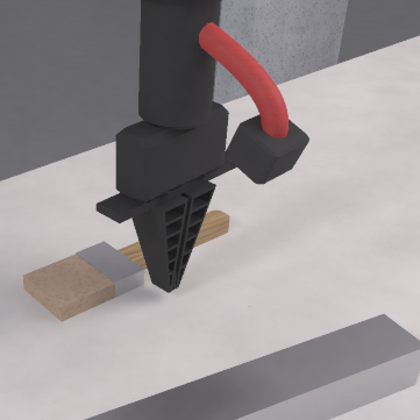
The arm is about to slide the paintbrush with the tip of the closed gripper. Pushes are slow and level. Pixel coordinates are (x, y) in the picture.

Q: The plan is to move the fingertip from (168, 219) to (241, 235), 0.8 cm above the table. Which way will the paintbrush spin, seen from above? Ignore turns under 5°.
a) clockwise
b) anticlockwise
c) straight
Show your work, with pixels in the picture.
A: In the picture, it goes mostly right.
The center of mass is at (121, 263).
The push's line passes above the center of mass.
Pushing right, above the center of mass, turns it clockwise.
Answer: a
